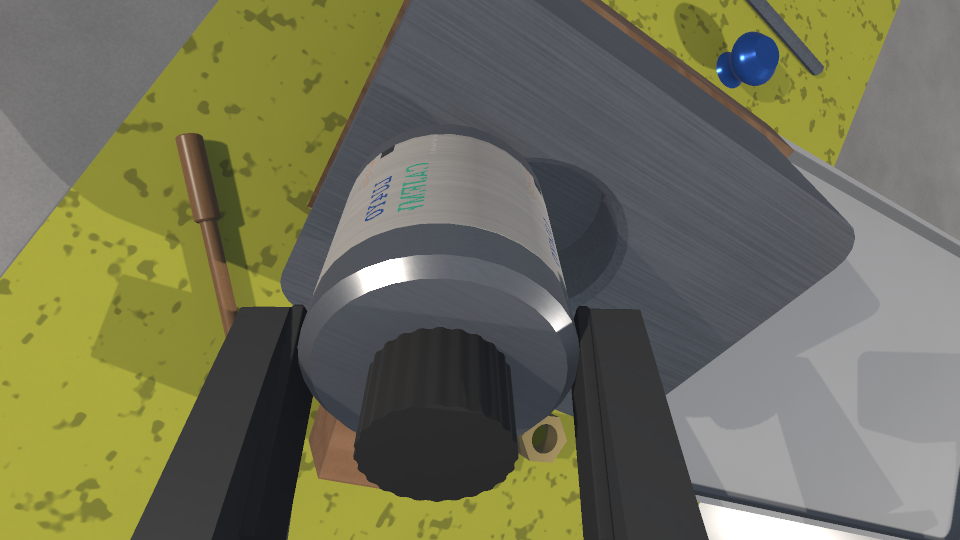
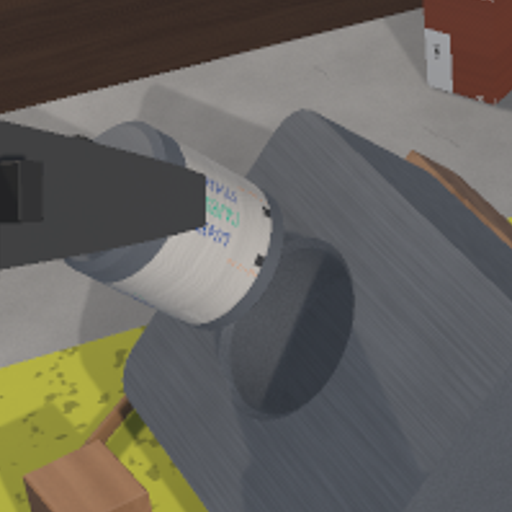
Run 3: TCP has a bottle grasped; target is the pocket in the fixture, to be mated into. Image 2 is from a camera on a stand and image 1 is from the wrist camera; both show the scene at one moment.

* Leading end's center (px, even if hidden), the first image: (448, 211)
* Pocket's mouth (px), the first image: (526, 249)
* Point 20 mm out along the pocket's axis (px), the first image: (532, 308)
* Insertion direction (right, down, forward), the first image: [-0.01, -0.64, 0.77]
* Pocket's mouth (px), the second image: (284, 328)
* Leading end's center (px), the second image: (232, 260)
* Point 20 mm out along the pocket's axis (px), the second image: (225, 303)
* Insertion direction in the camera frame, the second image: [0.72, 0.26, 0.64]
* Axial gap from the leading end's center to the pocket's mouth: 7.2 mm
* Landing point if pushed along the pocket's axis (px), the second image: (253, 269)
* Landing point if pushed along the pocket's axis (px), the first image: (449, 193)
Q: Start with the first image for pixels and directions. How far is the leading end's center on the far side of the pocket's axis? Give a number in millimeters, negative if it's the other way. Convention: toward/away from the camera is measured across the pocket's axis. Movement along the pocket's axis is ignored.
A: -15.5
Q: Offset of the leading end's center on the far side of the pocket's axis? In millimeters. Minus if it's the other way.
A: -15.5
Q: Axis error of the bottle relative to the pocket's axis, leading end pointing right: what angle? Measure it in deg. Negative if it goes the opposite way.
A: -1
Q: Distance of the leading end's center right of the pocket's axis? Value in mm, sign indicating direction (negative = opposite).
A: -16.6
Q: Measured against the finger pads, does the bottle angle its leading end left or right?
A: Left
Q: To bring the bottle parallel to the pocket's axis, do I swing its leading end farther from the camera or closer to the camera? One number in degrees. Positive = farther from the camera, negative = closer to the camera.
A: -3
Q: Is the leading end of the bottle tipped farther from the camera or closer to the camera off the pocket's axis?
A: Farther
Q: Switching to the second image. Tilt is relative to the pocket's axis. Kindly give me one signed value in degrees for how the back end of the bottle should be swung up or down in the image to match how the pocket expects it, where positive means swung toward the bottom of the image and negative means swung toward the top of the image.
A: +3°
